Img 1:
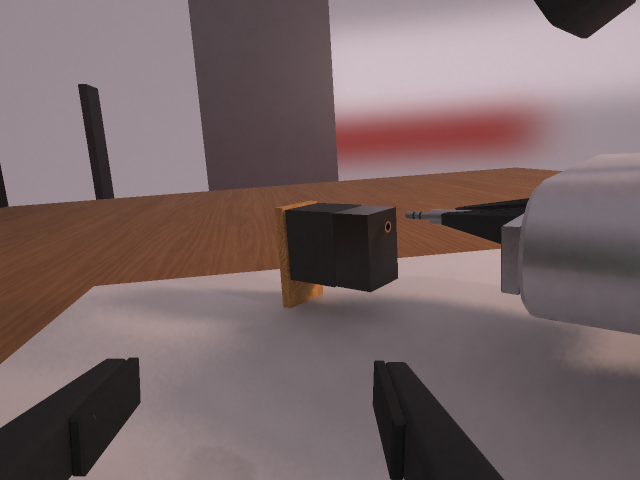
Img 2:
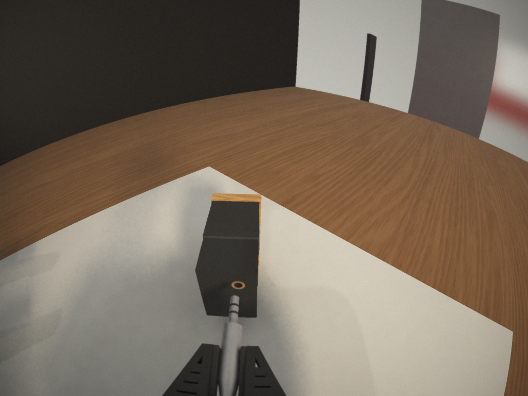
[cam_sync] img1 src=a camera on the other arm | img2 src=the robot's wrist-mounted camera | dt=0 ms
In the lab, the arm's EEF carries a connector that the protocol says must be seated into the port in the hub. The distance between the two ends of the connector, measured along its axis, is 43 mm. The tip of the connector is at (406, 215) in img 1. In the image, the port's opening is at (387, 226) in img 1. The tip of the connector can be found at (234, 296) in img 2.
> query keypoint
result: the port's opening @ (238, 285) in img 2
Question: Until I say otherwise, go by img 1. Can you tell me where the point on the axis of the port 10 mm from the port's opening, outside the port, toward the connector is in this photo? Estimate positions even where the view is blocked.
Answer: (405, 228)
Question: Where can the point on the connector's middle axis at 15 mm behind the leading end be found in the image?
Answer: (434, 216)
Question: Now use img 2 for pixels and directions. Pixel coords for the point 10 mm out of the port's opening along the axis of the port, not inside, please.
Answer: (236, 303)
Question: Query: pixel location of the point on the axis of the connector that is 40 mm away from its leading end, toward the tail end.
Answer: (227, 392)
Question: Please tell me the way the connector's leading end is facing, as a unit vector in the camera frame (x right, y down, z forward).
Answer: [0.00, -0.54, 0.84]
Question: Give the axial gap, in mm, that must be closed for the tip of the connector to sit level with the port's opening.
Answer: 11.2 mm
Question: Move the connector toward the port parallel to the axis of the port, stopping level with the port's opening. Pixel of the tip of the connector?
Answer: (236, 276)
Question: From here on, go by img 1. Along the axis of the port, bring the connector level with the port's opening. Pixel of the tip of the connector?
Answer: (387, 214)
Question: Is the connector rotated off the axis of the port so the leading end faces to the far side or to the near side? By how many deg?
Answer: 0°
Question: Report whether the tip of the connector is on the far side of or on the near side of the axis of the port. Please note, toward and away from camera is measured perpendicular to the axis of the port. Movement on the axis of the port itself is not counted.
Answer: near side
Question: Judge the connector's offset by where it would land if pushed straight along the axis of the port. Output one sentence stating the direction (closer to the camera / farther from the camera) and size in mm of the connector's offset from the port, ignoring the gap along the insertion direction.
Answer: The connector is 1.7 mm closer to the camera.
